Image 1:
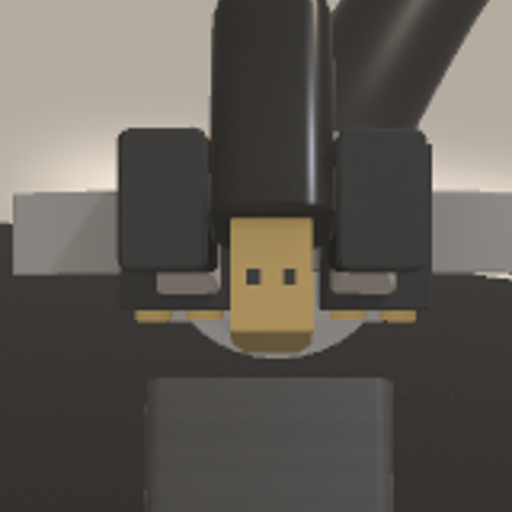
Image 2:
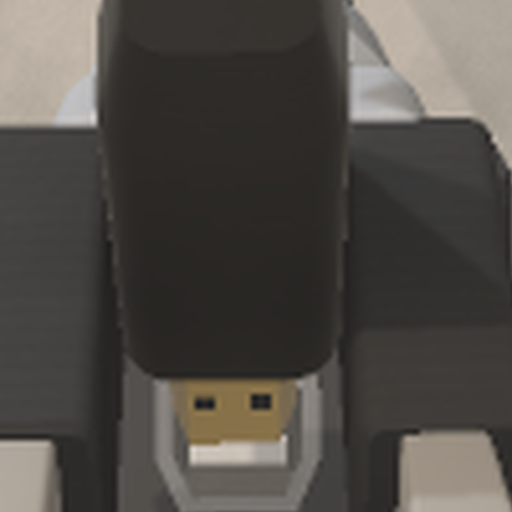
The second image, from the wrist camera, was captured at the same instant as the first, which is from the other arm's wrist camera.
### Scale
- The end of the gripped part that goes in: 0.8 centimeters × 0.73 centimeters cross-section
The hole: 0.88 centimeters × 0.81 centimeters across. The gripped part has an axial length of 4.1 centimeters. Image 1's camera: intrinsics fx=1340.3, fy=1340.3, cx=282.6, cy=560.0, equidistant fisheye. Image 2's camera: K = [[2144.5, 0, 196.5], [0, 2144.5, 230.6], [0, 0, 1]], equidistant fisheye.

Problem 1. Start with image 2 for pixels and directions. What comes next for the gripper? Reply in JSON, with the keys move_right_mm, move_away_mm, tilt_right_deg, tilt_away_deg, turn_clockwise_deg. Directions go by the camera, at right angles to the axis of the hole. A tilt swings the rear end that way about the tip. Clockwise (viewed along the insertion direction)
{"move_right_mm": 0.2, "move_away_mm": -0.1, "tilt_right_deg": 0, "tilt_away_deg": 0, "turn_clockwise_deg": 0}
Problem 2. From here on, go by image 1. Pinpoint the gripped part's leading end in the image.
(271, 343)
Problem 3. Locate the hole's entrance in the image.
(269, 406)
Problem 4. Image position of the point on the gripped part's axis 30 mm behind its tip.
(272, 75)
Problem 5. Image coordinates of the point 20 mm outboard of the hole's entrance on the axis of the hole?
(270, 216)
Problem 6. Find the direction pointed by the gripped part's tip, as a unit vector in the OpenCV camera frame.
[0.00, 0.99, -0.13]
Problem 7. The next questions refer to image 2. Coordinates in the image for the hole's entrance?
(237, 443)
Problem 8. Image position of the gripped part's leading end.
(233, 395)
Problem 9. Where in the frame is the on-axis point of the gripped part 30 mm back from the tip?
(224, 118)
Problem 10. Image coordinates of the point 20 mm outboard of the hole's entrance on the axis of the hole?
(233, 283)
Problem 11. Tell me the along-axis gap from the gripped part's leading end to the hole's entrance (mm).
6.4 mm
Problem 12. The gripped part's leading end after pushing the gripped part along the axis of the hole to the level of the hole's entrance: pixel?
(235, 441)
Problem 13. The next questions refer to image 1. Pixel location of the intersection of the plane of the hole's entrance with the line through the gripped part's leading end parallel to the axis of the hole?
(271, 405)
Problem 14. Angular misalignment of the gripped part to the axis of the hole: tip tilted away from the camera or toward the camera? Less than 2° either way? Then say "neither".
neither
